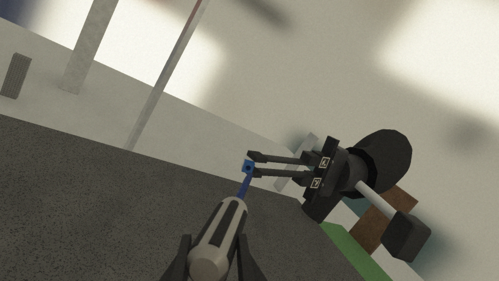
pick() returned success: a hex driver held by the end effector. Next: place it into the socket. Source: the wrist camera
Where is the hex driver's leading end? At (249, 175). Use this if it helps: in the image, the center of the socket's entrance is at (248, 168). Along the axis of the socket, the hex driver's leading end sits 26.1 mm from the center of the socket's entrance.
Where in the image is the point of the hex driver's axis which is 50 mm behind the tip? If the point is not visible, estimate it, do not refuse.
(240, 194)

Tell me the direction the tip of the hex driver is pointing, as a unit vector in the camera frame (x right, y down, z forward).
[0.14, -0.15, 0.98]

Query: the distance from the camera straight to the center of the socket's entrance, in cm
26.1 cm

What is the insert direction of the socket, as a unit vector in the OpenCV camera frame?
[-0.03, -0.25, 0.97]

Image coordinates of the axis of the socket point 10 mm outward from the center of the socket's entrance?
(248, 171)

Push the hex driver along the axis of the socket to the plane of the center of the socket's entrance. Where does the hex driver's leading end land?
(249, 165)

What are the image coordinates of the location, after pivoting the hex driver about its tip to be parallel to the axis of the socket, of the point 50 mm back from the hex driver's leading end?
(251, 201)

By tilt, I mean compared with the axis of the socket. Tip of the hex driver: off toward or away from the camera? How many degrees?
Away, 7°

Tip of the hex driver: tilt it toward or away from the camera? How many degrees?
Toward, 7°

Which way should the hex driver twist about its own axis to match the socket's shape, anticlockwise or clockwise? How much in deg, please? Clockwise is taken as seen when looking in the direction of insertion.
Unclear from this view: somewhere between 19° clockwise and 24° anticlockwise. A closer look or another angle would help.

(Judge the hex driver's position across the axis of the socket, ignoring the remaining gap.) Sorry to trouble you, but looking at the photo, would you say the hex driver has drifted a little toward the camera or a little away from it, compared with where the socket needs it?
toward
